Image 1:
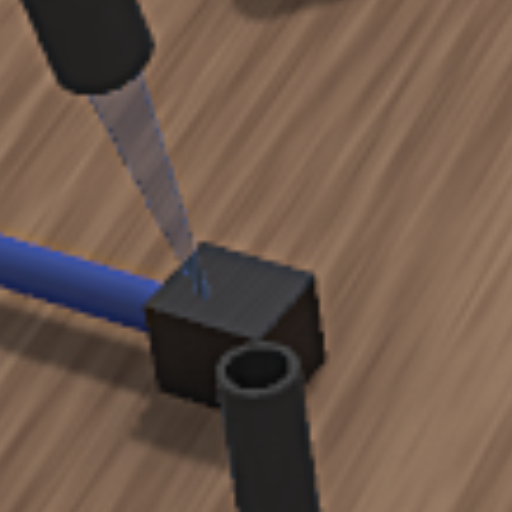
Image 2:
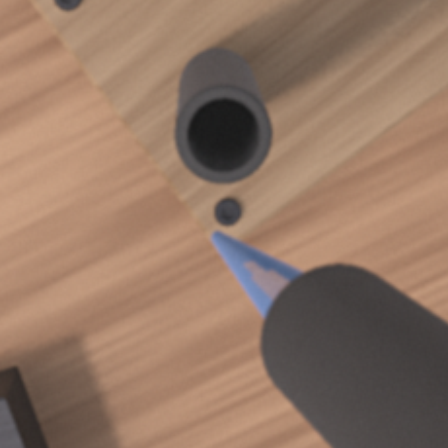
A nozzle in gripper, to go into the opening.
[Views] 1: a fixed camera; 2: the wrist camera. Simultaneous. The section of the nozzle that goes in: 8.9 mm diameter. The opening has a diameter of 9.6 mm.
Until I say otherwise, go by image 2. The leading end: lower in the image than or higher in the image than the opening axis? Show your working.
Leading end at [217, 237], opening at [223, 135]
Gap along the axis ≈ 6.8 mm
Pushed straight in, it lands at [216, 227]
Its miss has a component of 91.9 px toward the bottom of the picture
Scale that way ≈ 7.68 px/mm
Offset = 91.9 / 7.68 = 12.0 mm
Answer: lower
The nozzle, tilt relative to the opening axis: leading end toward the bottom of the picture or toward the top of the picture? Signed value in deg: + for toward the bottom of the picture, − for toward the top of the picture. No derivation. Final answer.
0
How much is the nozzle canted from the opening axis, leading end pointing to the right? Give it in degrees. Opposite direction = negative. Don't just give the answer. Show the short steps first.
Leading end at [217, 237]
50 mm back along its center line: [333, 337]
If it were straight, that would be at [224, 342]
The difference has a component of 109.0 px to the right
At about 10.33 px/mm, that's 109.0 / 10.33 = 10.6 mm
Its tail end leans asin(10.6 / 50) = 12° that way, so its leading end points to the left
Answer: -12
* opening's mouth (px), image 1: [257, 368]
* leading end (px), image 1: [204, 295]
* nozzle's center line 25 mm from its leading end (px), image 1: [155, 180]
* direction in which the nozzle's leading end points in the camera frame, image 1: [0.33, 0.66, 0.68]
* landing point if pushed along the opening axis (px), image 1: [210, 331]
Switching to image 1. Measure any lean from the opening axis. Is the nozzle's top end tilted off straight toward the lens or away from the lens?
Toward the lens, 7 degrees.
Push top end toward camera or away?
away
